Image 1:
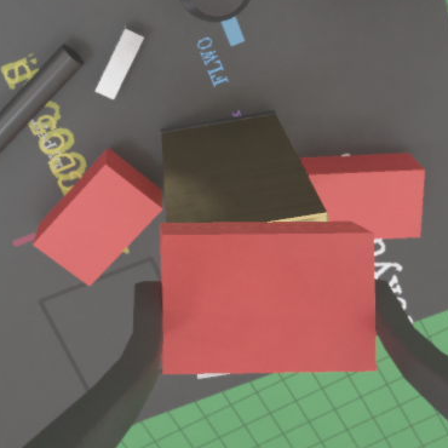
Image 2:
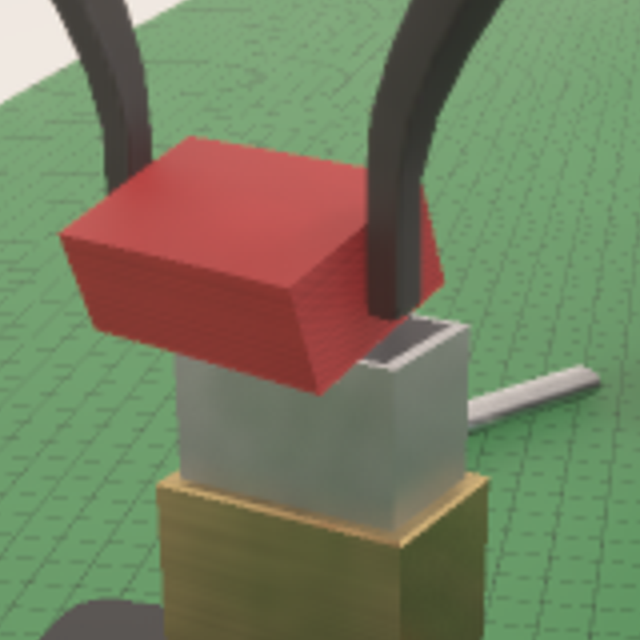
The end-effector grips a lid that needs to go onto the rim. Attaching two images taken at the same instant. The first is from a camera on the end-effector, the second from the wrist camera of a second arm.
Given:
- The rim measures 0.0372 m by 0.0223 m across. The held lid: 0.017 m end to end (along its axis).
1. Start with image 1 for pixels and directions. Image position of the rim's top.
[268, 327]
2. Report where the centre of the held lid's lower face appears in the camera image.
[256, 283]
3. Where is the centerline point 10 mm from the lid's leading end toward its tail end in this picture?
[263, 294]
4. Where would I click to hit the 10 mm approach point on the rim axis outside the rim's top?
[275, 354]
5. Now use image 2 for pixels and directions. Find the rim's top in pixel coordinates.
[320, 324]
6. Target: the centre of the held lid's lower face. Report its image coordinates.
[265, 307]
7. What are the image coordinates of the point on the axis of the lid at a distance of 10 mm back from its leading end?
[247, 246]
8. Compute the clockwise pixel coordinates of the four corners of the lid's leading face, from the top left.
[95, 331], [219, 231], [445, 285], [320, 398]
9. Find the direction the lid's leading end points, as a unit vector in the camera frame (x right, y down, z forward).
[0.25, 0.66, 0.71]
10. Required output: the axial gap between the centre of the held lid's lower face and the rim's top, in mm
8.0 mm
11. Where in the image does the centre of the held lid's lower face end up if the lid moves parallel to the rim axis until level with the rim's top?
[267, 362]
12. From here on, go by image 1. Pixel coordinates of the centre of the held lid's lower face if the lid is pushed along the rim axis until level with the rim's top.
[251, 264]
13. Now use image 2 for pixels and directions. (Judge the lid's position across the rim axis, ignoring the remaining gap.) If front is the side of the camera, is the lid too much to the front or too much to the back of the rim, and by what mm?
Too much to the front, 15.4 mm.
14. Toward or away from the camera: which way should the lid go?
Away from the camera
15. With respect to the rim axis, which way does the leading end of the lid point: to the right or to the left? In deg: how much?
Right, 13 deg
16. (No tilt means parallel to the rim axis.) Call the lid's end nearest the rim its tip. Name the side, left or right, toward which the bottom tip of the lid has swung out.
right
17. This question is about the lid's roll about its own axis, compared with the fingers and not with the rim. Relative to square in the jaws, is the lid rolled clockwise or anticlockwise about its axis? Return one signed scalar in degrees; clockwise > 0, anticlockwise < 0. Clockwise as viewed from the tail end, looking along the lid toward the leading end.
0
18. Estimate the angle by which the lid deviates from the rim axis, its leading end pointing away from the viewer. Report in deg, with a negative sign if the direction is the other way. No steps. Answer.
14
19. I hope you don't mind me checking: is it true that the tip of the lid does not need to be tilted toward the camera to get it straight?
No
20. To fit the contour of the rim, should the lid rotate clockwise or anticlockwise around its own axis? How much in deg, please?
Anticlockwise, 10 deg
